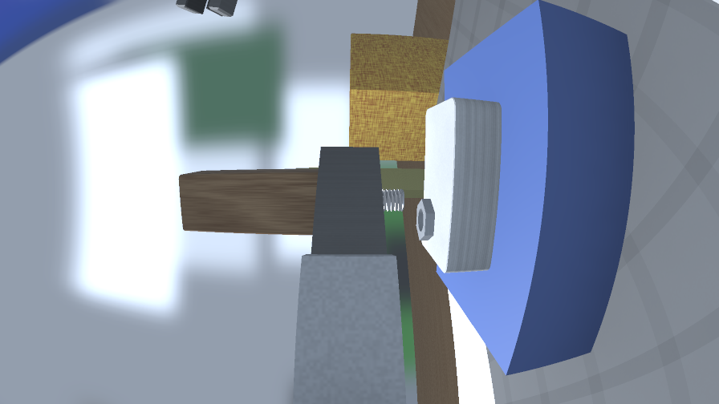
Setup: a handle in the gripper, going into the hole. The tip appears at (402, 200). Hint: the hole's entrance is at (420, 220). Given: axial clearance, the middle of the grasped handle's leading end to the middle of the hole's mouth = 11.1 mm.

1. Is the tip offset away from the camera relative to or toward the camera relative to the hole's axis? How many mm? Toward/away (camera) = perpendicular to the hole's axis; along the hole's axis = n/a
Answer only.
toward, 13 mm
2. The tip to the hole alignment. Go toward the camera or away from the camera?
away
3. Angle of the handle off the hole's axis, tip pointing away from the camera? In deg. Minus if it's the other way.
0
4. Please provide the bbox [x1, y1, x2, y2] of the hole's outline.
[418, 208, 423, 231]
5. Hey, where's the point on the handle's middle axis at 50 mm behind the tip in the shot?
(286, 199)
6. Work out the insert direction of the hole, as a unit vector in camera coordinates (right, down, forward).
[1.00, 0.01, 0.04]
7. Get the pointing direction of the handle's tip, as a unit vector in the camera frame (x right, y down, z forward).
[1.00, 0.01, 0.04]
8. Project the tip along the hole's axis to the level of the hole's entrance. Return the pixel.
(427, 200)
